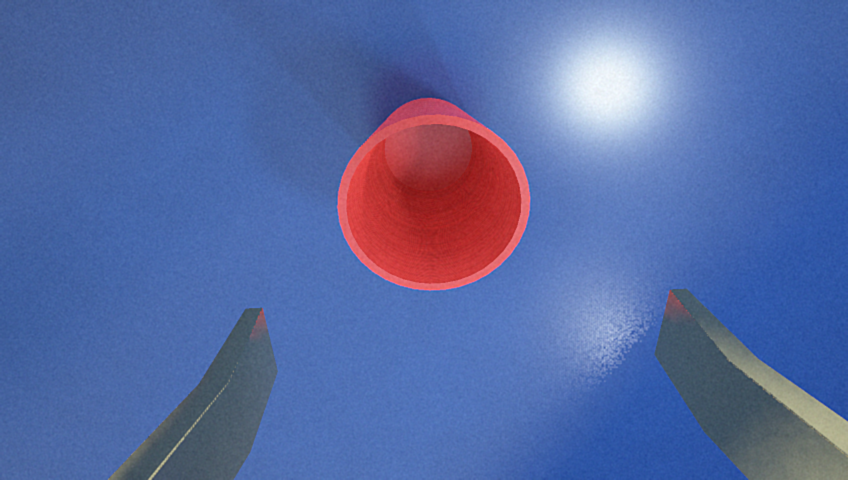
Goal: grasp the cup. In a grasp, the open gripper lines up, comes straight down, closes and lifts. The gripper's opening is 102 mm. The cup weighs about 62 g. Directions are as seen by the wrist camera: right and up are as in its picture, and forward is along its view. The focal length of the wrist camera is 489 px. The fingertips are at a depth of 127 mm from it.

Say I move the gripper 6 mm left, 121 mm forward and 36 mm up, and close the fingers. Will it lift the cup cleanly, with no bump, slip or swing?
Yes.
